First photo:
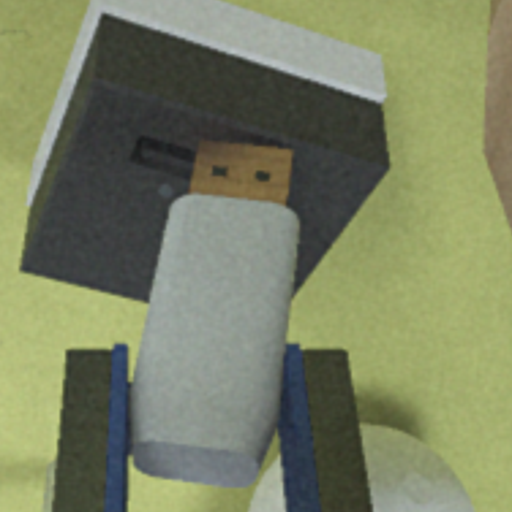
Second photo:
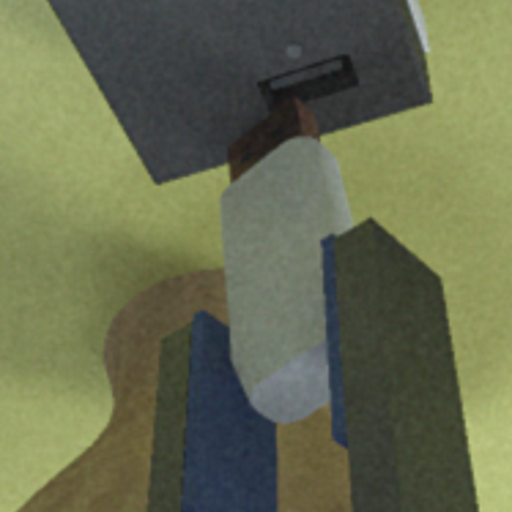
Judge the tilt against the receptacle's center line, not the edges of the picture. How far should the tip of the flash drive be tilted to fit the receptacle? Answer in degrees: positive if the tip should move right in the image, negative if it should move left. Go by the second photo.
+7°

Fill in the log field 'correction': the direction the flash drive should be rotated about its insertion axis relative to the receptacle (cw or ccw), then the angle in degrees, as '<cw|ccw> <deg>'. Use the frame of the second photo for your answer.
cw 20

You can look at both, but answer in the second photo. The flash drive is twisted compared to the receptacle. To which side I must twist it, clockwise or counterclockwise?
Clockwise

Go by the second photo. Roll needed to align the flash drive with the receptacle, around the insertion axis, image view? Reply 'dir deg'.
cw 20

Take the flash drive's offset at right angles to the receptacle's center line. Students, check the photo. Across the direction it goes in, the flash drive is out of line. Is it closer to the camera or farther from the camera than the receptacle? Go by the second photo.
Farther

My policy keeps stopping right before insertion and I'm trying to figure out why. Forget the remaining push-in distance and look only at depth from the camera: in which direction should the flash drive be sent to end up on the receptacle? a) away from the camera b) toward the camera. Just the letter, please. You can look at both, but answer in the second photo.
b

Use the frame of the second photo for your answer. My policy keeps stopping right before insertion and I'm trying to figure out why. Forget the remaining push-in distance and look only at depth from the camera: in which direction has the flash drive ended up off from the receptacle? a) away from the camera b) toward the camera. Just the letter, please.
a

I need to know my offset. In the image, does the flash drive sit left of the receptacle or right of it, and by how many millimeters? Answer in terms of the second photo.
Left of it, 5 mm

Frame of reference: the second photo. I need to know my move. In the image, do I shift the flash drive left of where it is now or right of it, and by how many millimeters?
Right of it, 5 mm

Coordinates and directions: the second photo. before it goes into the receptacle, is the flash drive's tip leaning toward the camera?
no
